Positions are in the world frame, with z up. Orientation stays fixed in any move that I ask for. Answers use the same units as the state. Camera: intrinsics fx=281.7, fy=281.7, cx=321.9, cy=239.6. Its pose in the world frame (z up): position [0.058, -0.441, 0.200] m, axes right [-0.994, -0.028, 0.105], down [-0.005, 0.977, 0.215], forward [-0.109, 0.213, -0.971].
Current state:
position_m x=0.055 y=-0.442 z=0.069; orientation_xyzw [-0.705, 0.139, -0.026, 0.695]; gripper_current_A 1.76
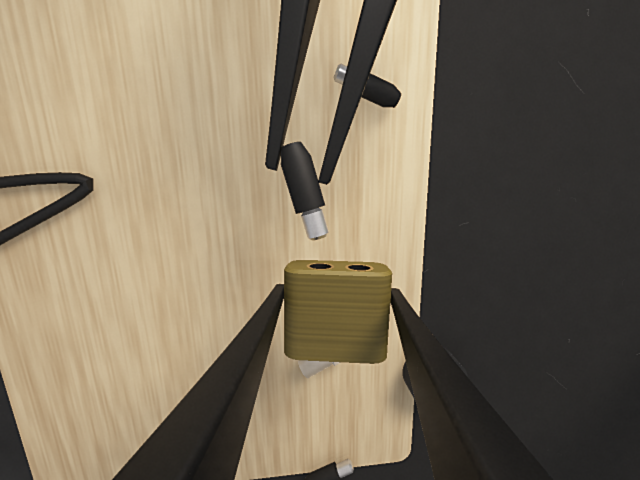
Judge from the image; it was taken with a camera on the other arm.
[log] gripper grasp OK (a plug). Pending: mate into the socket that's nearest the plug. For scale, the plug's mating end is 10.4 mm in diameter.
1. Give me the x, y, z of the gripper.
x=0.055 y=-0.442 z=0.069

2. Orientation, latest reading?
[-0.705, 0.139, -0.026, 0.695]
